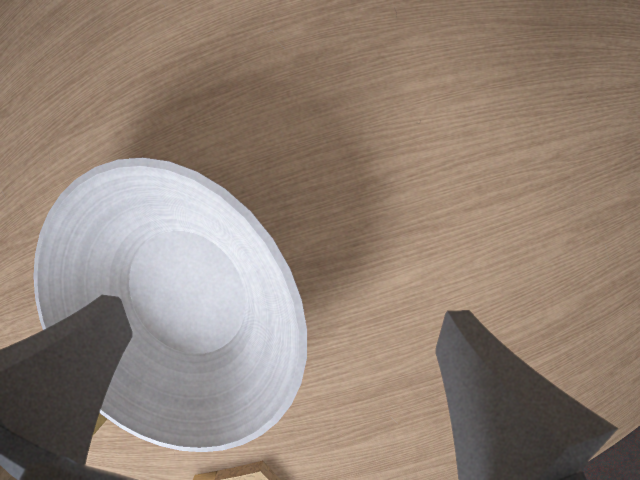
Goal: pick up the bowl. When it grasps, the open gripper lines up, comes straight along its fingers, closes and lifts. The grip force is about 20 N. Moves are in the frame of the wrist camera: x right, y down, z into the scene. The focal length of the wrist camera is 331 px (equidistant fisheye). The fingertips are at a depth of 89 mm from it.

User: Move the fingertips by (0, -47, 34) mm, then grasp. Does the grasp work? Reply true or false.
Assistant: false

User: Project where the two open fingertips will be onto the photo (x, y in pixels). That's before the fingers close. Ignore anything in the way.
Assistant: (171, 181) and (411, 183)

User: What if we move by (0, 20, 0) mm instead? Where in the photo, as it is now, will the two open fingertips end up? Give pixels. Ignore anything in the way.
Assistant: (133, 374) and (434, 393)

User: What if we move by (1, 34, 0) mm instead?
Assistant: (141, 410) and (432, 429)

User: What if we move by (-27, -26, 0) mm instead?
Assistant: (64, 234) and (347, 240)

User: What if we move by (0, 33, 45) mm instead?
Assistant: (186, 364) and (399, 374)

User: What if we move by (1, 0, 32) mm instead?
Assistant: (172, 299) and (414, 308)

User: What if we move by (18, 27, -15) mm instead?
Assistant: (164, 425) and (504, 429)

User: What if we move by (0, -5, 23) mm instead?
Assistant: (158, 291) and (418, 300)

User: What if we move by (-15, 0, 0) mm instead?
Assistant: (92, 311) and (390, 333)
